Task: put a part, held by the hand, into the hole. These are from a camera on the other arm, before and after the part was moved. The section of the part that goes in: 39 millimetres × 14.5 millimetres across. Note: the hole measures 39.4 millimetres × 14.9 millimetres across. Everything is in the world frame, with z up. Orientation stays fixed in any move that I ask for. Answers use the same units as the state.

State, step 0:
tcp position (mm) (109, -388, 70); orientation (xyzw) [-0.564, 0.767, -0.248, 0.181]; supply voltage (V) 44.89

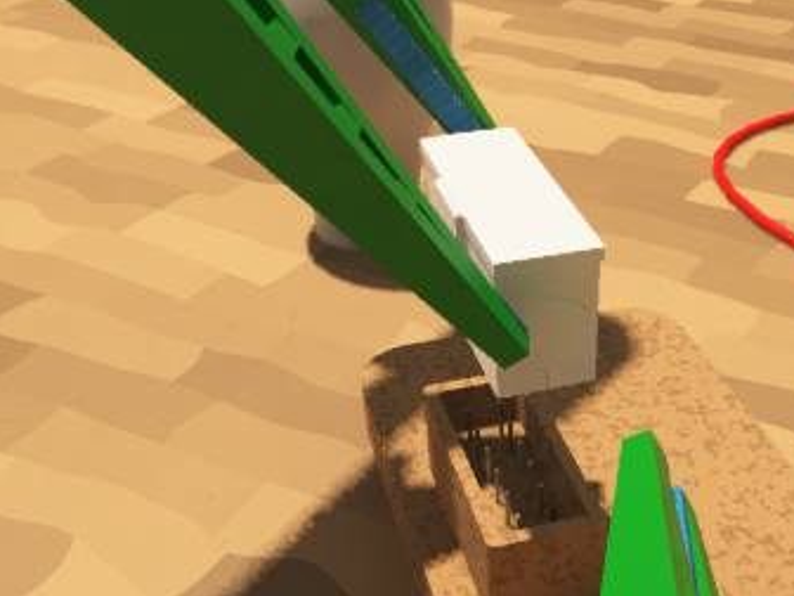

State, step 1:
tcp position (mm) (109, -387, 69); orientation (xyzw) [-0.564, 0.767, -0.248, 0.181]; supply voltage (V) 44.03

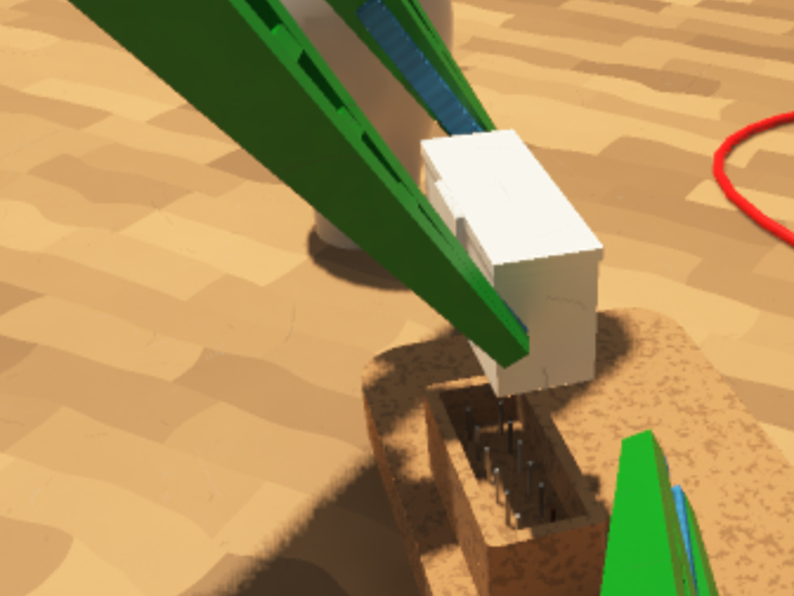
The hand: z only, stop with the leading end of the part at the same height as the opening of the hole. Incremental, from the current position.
(0, 0, -26)
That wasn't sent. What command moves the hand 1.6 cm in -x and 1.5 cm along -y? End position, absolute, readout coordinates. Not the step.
(93, -402, 69)
